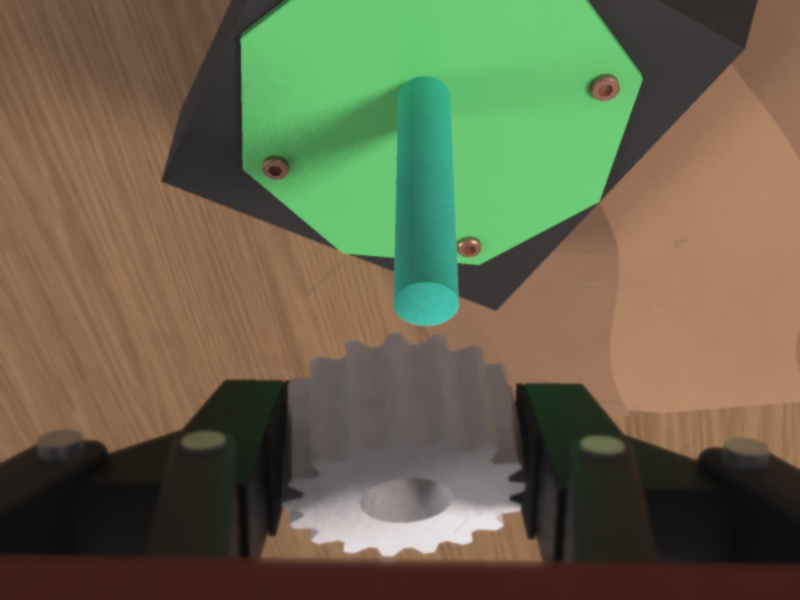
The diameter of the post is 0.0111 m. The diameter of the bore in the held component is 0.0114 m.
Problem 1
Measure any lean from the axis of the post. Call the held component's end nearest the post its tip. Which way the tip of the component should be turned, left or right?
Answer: It should be turned to the right.

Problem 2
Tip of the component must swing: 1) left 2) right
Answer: 2

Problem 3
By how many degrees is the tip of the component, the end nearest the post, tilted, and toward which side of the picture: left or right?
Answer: 4.8° to the left

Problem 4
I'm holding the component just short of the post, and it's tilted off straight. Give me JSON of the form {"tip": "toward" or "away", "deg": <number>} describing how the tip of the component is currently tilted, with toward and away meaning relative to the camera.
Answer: {"tip": "toward", "deg": 2.2}

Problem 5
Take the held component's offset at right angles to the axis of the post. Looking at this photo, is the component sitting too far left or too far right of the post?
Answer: It's sitting too far left.

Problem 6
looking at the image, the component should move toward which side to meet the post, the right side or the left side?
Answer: the right side

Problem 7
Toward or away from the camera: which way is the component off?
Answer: Toward the camera

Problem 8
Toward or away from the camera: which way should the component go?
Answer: Away from the camera
